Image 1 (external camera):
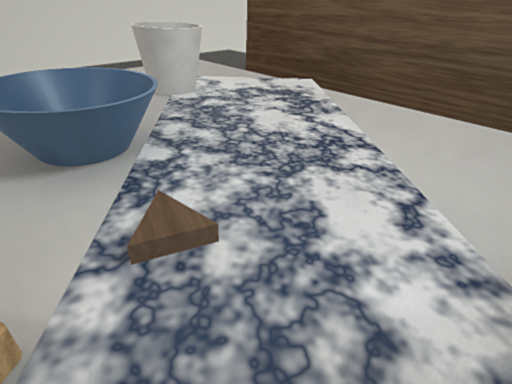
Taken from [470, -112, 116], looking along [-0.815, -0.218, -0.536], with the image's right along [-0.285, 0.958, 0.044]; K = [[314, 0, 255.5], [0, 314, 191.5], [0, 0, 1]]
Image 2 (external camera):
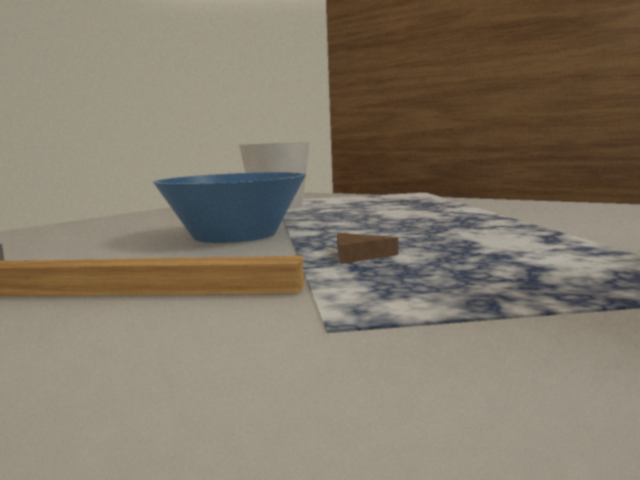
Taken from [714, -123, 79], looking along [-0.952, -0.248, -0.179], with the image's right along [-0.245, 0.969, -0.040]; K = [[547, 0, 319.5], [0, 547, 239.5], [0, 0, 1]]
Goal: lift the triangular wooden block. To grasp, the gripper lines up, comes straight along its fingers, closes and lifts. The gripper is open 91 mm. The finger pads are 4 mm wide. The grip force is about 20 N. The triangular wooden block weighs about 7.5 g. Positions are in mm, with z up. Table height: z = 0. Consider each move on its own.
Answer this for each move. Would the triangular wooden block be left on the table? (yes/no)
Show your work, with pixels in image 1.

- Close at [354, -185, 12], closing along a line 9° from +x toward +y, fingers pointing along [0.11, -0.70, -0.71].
Open fingertips: [139, 287] and [201, 178]
Their height above the table: 12 mm
Way in: clear.
The fingers overlap it by 2 mm from their tips.
They meet a corner or a slope.
That's too steep for friction to hold.
Answer: yes

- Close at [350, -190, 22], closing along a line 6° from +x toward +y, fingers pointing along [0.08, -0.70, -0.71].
Open fingertips: [125, 260] and [199, 161]
Their height above the table: 22 mm
Way in: clear.
Between the pads: nothing. They close 12 mm short of it.
Answer: yes
